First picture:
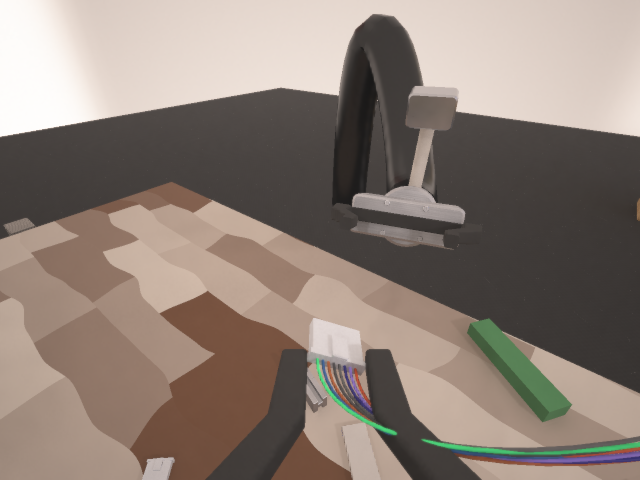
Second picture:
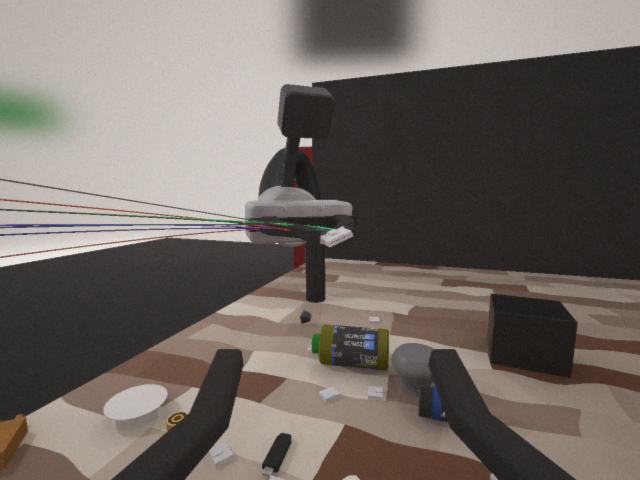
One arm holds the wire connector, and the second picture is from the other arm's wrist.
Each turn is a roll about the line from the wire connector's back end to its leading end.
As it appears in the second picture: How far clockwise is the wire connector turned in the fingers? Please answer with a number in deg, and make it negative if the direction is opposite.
-22
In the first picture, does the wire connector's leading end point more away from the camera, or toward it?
Away
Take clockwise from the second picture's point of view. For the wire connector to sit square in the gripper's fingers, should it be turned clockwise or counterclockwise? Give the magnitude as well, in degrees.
22° clockwise
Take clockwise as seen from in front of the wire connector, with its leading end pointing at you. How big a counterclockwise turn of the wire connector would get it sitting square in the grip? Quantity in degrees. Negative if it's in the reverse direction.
-22
